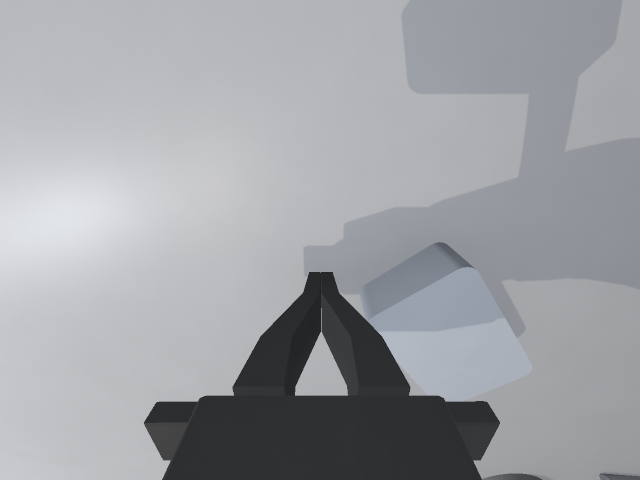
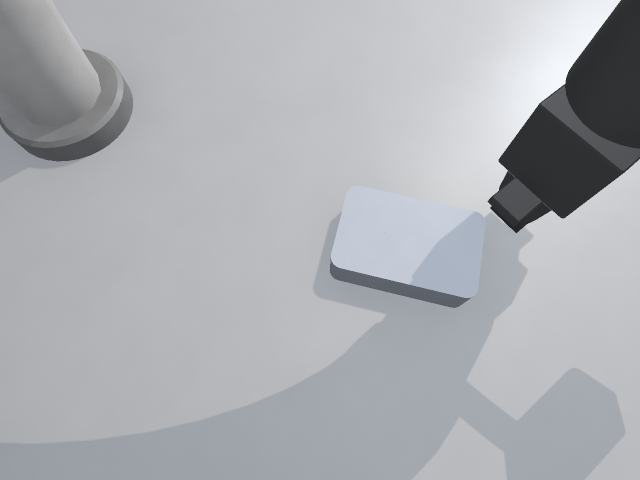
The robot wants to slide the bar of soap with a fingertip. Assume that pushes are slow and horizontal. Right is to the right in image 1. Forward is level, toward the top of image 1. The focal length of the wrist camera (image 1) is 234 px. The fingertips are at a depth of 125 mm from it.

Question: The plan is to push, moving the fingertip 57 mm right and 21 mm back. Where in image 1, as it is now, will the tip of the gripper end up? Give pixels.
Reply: (420, 320)

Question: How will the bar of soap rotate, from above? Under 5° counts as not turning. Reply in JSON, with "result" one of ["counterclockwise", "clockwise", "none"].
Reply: {"result": "none"}

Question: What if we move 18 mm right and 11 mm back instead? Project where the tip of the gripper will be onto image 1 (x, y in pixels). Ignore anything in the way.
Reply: (353, 307)

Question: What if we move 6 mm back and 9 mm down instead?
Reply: (320, 290)
